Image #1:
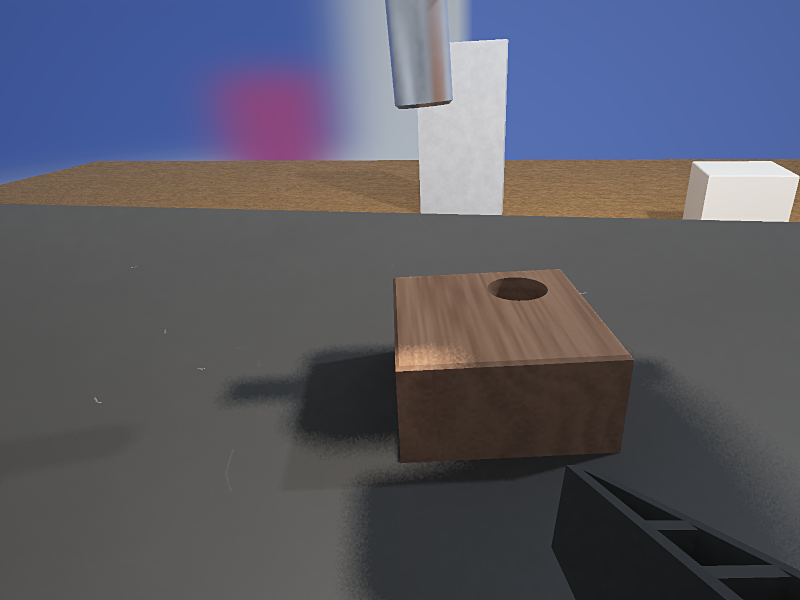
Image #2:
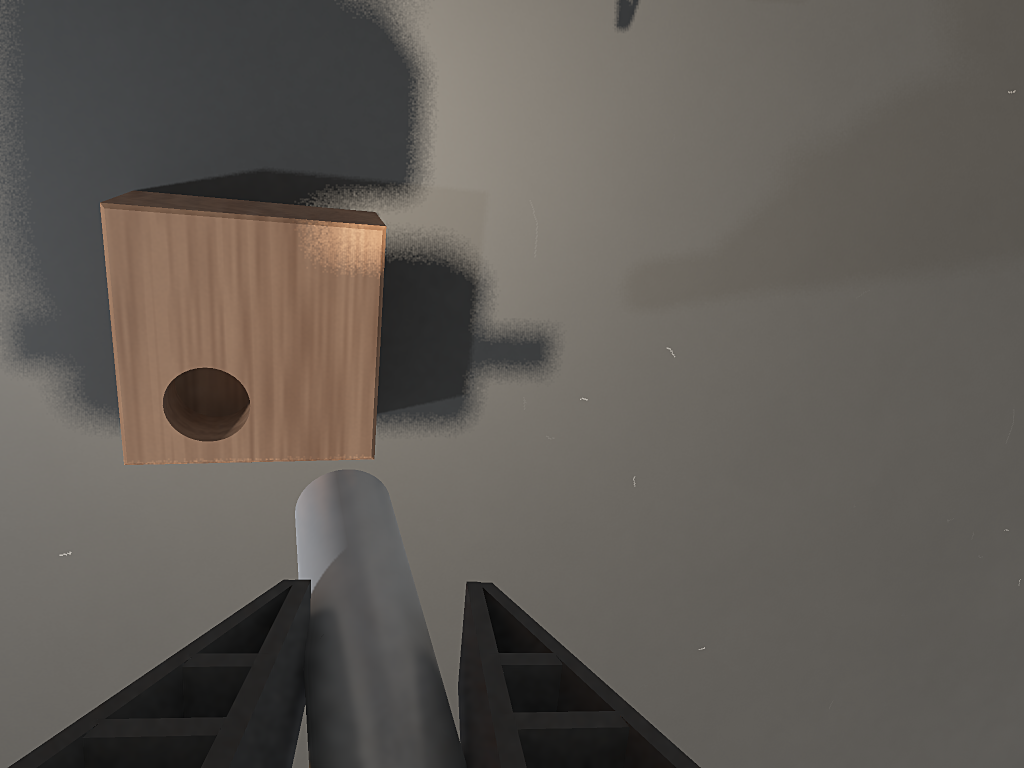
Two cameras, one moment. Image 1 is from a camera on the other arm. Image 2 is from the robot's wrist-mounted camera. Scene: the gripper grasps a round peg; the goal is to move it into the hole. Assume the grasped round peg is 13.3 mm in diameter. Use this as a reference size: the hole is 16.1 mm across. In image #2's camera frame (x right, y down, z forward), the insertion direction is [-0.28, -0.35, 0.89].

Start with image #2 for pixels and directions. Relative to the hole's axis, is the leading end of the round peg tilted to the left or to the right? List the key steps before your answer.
Leading end at (343, 506)
30 mm back along its center line: (370, 667)
If it were straight, that would be at (356, 658)
The difference has a component of 16.3 px to the right
At about 9.76 px/mm, that's 16.3 / 9.76 = 1.7 mm
Its tail end leans asin(1.7 / 30) = 3° that way, so its leading end points to the left
Answer: Left

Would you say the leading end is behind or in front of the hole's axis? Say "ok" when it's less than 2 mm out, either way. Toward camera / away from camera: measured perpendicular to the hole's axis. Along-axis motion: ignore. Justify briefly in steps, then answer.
Image #2: leading end at (343, 506), hole at (207, 405)
Image #1: leading end at (424, 106), hole at (517, 288)
Let g be the gap along the axis, d the offset away from image #2's camera, and s the offset to the right in image #2
s ≈ 23.5 mm
In image #2 it looks 8.4 mm out along the axis: 0.4 g + 0.9 d - 0.18 s = 8.4
In image #1 it looks 40.7 mm out along the axis: 0.92 g + 0.39 d - 0.04 s = 40.7
Solving: g = 48.4 mm, d = -7.5 mm
Answer: In front

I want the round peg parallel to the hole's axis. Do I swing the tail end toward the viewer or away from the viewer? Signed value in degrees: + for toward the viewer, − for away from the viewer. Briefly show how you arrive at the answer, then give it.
If it were straight, the round peg would be seen about 31° from end-on
It's seen about 34° from end-on
Its tail end leans 34 - 31 = 3° away from the viewer, so its leading end points toward the viewer
Answer: +3

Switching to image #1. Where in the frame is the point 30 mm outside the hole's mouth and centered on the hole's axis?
(522, 177)

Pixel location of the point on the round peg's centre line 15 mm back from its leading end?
(418, 33)

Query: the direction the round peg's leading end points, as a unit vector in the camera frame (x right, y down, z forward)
[0.10, 0.93, 0.36]

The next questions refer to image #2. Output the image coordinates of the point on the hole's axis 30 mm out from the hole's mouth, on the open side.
(181, 477)

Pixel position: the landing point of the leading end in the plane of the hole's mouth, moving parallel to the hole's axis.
(332, 386)

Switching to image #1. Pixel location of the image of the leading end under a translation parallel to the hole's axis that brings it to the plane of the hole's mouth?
(429, 299)

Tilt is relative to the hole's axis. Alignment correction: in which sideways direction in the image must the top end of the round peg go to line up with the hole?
Right

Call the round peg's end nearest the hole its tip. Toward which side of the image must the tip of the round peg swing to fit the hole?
Left

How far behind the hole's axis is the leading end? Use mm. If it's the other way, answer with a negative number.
-8.0
